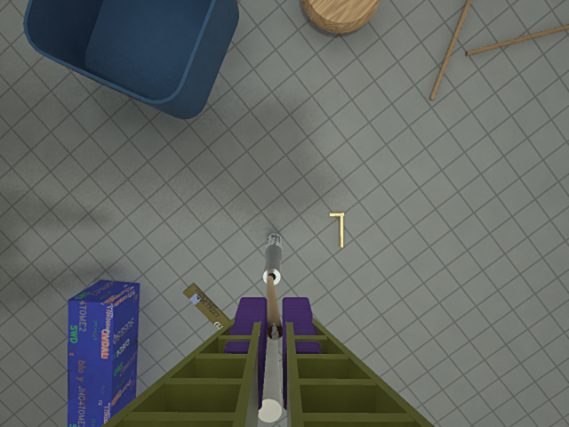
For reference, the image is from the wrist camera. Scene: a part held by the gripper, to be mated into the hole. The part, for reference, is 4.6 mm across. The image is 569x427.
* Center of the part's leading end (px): (269, 279)
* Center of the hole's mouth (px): (271, 277)
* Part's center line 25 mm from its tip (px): (270, 285)
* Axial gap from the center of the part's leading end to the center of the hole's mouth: 6.6 mm
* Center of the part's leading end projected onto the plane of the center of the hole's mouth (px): (269, 276)
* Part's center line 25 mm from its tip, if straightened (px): (268, 293)
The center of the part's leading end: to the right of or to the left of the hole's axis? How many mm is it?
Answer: 1.2 mm left
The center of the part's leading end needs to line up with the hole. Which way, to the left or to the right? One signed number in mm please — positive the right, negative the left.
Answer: 1.2
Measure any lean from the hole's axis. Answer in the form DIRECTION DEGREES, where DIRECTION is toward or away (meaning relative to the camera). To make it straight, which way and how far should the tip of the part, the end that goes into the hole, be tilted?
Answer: toward 11
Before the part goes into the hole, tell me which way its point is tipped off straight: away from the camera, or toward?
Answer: Away
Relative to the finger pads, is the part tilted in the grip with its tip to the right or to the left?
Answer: Left
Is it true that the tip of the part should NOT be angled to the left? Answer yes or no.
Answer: yes
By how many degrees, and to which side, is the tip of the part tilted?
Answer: 2° to the left
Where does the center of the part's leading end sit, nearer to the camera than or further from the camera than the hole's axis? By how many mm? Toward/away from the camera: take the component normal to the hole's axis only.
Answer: 0.5 mm nearer
